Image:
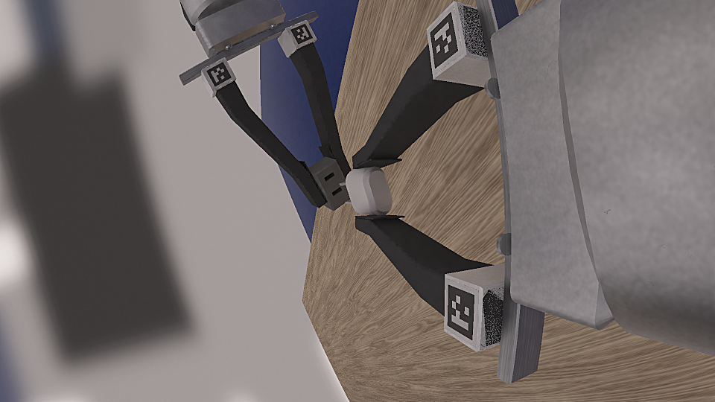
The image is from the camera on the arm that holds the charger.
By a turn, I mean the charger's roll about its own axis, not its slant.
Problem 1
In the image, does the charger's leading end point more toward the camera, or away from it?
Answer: Away
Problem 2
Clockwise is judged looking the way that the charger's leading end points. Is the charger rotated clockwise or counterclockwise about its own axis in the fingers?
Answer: Counterclockwise
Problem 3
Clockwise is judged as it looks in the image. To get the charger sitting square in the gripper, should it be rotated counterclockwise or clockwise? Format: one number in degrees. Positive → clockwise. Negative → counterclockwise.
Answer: 18
